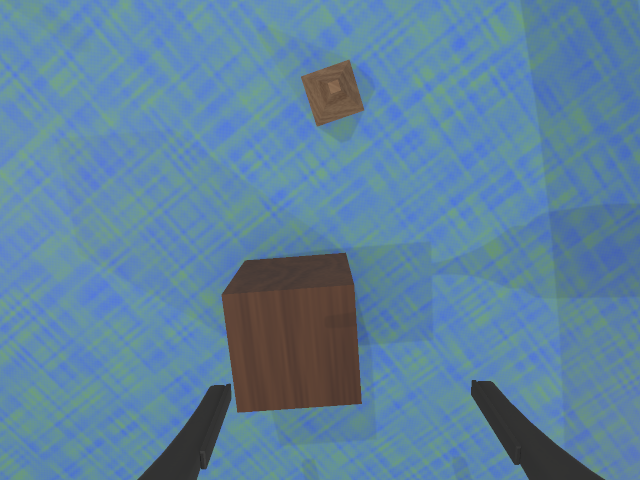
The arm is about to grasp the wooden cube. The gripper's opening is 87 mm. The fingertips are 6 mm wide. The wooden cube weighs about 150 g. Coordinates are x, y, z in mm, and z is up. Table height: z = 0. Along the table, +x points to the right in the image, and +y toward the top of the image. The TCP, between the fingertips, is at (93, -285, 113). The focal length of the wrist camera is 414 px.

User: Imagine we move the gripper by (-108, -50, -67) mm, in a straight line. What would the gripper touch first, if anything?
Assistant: The wooden cube
